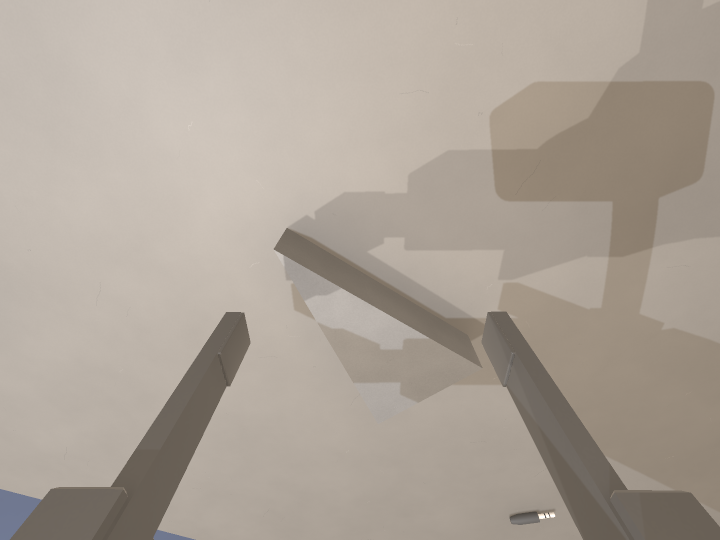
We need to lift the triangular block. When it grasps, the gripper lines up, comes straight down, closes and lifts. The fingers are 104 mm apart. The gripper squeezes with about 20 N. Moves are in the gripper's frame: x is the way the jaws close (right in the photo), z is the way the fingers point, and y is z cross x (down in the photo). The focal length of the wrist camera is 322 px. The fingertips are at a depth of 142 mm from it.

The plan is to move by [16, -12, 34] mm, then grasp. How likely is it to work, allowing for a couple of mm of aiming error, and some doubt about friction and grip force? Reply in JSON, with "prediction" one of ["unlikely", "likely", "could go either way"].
{"prediction": "could go either way"}

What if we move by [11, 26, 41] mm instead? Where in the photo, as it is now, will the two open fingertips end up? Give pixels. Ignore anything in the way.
[296, 320] and [473, 319]

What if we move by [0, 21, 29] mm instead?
[271, 326] and [460, 326]

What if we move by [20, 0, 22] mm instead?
[302, 300] and [510, 299]

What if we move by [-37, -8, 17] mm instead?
[180, 292] and [397, 291]

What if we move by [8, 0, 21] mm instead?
[277, 302] and [486, 301]

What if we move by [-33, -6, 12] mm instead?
[183, 301] and [405, 300]
